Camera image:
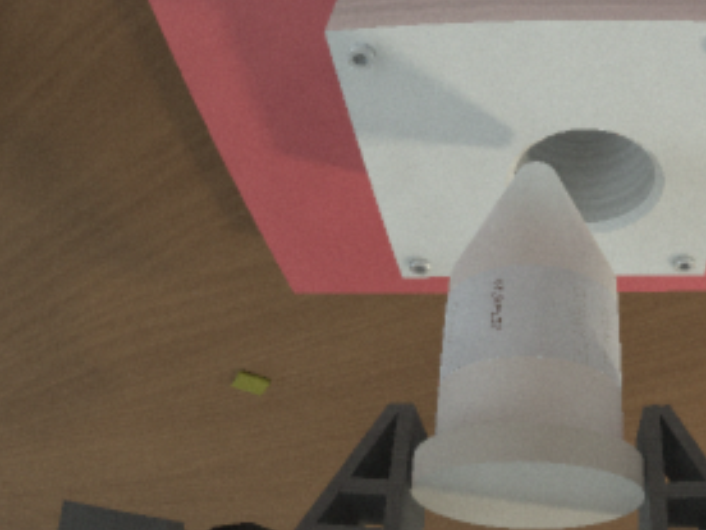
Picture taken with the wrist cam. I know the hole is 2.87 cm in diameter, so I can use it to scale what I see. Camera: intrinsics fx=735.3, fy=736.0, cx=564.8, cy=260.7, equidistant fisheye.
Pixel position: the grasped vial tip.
[536, 174]

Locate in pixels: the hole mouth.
[585, 185]

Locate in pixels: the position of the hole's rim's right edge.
[655, 186]

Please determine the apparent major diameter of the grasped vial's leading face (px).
37 px

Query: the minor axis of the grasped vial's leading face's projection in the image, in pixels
25 px

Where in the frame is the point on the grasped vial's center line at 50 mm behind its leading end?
[529, 429]

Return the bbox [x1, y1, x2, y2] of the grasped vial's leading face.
[518, 161, 555, 186]

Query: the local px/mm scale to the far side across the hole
3.3

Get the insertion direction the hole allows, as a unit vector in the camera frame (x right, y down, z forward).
[0.00, -0.82, 0.58]

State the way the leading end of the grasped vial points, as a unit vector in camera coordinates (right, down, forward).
[0.00, -0.82, 0.58]

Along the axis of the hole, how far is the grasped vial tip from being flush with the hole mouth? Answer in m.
0.0065 m

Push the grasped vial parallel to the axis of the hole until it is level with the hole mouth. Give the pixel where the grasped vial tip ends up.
[537, 149]

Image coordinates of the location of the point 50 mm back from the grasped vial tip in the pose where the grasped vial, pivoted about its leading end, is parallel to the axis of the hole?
[529, 429]

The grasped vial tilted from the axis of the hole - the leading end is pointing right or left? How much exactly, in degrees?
0 degrees

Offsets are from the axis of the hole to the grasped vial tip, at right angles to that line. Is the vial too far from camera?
No

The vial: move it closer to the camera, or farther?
Farther
